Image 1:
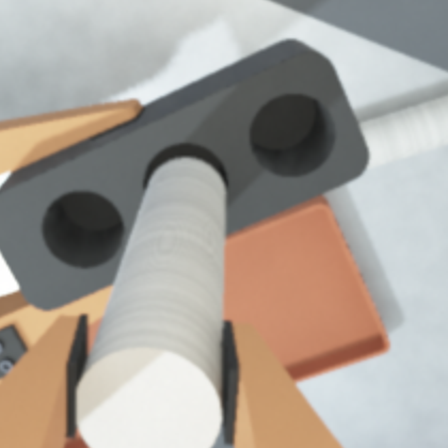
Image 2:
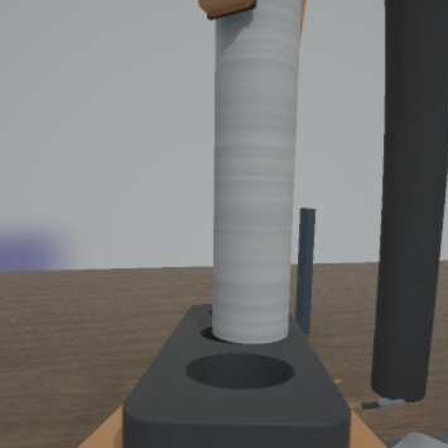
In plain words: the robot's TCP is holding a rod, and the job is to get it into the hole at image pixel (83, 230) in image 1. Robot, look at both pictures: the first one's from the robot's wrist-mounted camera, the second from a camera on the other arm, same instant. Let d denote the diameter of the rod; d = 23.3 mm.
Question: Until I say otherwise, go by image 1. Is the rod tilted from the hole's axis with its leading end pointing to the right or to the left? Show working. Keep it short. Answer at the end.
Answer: Leading end at [186, 195]
50 mm back along its center line: [172, 270]
If it were straight, that would be at [187, 265]
The difference has a component of 12.7 px to the left
At about 4.4 px/mm, that's 12.7 / 4.4 = 2.9 mm
Its tail end leans asin(2.9 / 50) = 3° that way, so its leading end points to the right
Answer: Right
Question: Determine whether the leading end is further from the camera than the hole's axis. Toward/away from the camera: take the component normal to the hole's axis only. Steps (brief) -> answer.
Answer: Image 1: leading end at [186, 195], hole at [83, 230]
Image 2: leading end at [250, 331], hole at [239, 368]
Let g be the gap along the axis, d the offset away from image 1's camera, and s the offset to the right in image 1
s ≈ 28.2 mm
In image 1 it looks -20.0 mm out along the axis: 0.39 g + 0.91 d - 0.16 s = -20.0
In image 2 it looks 11.4 mm out along the axis: 0.95 g - 0.19 d + 0.25 s = 11.4
Solving: g = 1.1 mm, d = -17.5 mm
Answer: No
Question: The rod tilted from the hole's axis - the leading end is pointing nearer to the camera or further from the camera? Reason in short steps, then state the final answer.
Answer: If it were straight, the rod would be seen about 18° from end-on
It's seen about 20° from end-on
Its tail end leans 20 - 18 = 2° further from the camera, so its leading end points nearer to the camera
Answer: Nearer
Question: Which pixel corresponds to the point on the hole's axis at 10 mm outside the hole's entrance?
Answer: [78, 242]
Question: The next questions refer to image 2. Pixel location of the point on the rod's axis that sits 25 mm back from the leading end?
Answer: [252, 250]
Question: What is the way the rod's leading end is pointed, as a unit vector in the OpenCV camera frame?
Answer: [-0.02, 0.99, 0.17]
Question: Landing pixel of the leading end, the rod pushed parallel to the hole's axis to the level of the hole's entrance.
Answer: [250, 334]
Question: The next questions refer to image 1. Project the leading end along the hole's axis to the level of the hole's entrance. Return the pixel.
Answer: [186, 194]
